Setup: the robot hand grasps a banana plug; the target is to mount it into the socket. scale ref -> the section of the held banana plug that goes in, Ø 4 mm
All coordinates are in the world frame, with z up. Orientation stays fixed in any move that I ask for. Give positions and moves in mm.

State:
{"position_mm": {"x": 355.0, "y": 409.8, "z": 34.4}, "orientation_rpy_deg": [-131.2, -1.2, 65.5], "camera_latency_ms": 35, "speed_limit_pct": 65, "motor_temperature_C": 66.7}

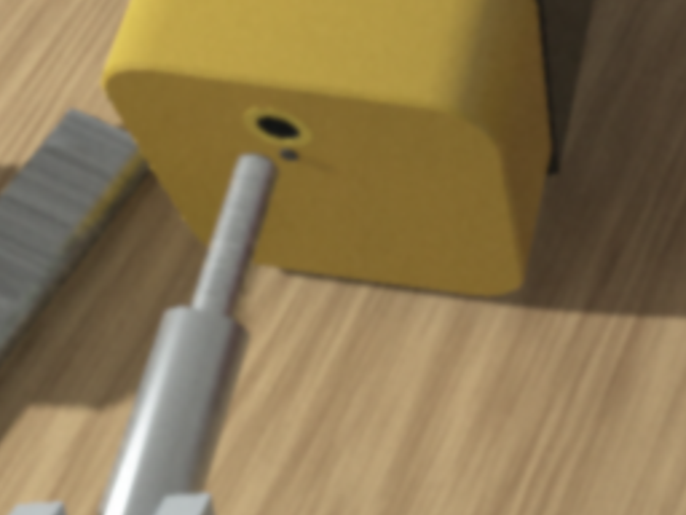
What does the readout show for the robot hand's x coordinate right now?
355.0

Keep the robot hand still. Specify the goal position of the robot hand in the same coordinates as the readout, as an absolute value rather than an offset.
{"x": 355.0, "y": 409.8, "z": 34.4}
